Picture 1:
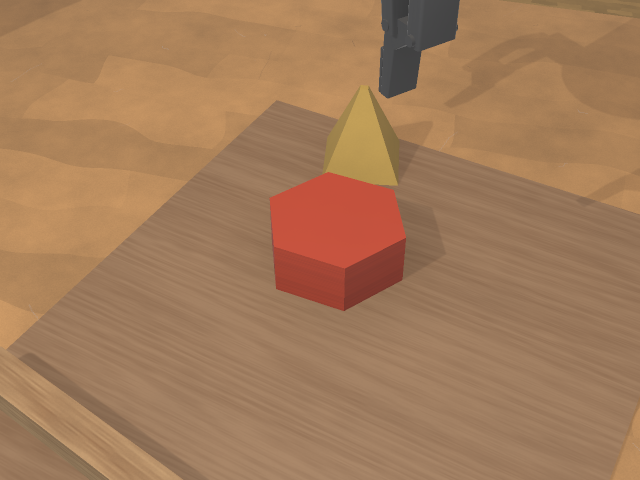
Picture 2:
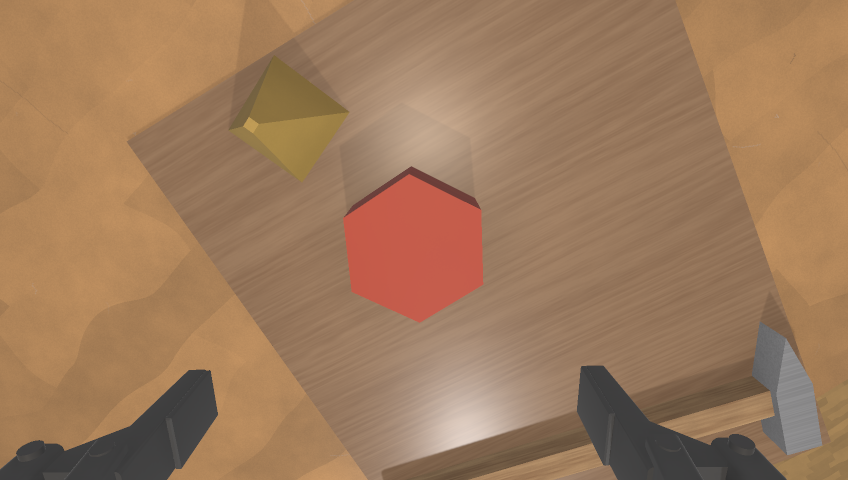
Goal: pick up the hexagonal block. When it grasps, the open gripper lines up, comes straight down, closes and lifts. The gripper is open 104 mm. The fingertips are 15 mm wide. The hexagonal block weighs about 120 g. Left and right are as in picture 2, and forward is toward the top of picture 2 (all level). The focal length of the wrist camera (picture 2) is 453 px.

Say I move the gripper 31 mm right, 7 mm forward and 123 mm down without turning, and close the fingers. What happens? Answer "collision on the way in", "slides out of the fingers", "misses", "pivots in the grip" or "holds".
collision on the way in

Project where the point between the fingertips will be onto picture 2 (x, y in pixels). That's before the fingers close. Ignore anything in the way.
(467, 243)
